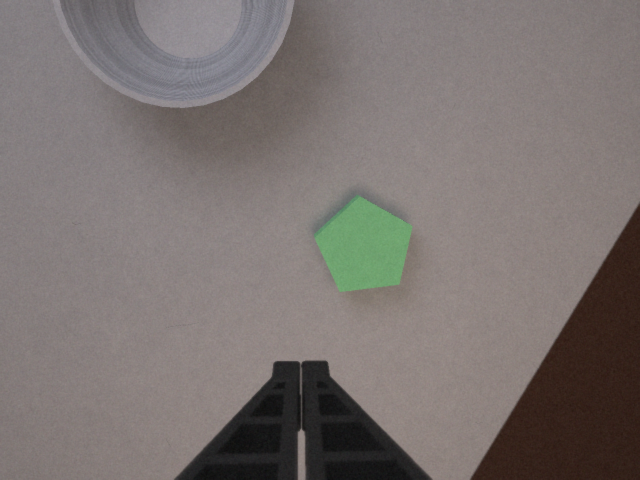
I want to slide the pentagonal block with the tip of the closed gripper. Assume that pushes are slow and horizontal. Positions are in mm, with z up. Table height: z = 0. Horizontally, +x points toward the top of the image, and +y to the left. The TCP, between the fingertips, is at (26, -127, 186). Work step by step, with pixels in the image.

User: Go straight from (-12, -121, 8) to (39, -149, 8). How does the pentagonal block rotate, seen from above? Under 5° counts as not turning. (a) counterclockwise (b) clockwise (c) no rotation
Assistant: Center of mass: (363, 245)
Path: (291, 322) to (336, 244)
Looking along the push, its line passes 16 mm left of the center of mass.
Pushing on the left turns it clockwise.
Answer: b
